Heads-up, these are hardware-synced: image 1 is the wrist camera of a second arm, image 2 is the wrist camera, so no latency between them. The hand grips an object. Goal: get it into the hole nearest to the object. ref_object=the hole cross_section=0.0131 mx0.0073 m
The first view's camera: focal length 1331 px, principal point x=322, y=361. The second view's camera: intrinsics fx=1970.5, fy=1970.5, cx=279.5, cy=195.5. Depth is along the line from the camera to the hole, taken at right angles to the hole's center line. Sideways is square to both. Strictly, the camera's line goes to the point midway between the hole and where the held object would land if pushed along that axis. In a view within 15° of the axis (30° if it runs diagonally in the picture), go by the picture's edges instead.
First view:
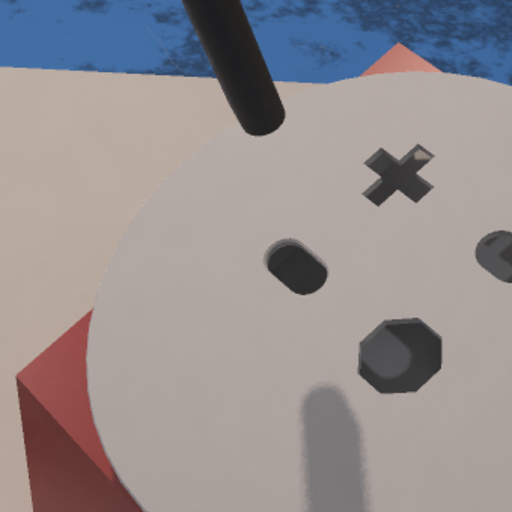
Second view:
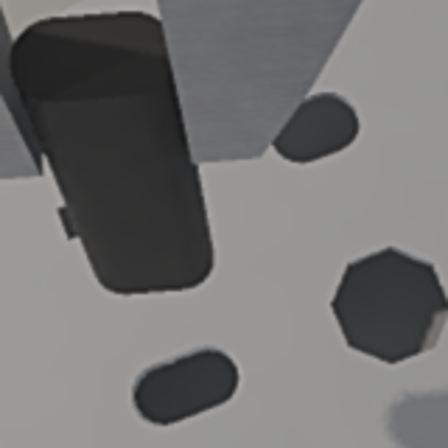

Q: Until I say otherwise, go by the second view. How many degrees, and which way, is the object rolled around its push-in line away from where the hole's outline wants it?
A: 17° clockwise.

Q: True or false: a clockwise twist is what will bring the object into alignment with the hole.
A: False

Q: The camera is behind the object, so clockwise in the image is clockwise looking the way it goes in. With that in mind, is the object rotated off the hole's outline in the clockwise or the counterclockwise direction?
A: It's rotated off in the clockwise direction.

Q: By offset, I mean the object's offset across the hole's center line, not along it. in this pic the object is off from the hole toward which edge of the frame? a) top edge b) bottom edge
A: a

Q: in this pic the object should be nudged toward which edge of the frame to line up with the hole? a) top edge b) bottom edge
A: b

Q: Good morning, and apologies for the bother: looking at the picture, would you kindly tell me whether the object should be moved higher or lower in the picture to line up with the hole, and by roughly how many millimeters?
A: Lower, by 5.0 mm

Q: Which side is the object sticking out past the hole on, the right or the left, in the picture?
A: left

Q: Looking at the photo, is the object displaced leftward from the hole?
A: Yes

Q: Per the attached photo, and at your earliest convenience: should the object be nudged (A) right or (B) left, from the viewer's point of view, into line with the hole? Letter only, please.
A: A
